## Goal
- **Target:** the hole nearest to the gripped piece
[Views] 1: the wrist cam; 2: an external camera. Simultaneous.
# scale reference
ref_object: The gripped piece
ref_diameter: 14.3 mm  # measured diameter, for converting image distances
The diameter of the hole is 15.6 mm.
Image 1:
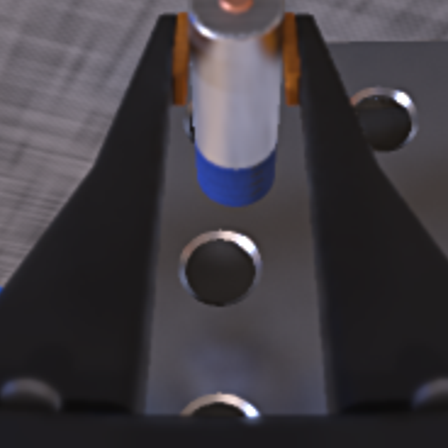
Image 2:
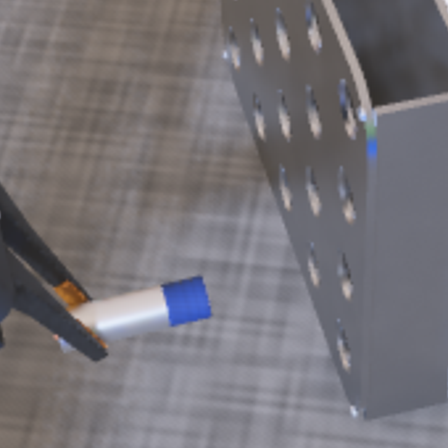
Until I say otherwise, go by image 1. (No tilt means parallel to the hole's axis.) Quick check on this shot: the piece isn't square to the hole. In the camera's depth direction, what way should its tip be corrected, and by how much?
Away from the camera, 2°
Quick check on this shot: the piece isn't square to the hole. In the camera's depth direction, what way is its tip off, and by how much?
Toward the camera, 2°
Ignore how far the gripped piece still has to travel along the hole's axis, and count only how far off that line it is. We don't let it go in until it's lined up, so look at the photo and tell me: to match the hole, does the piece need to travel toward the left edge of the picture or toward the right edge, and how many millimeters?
Toward the left edge, 3.5 mm
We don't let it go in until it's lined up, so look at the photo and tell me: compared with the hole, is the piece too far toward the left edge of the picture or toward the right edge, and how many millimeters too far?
Toward the right edge, 3.5 mm
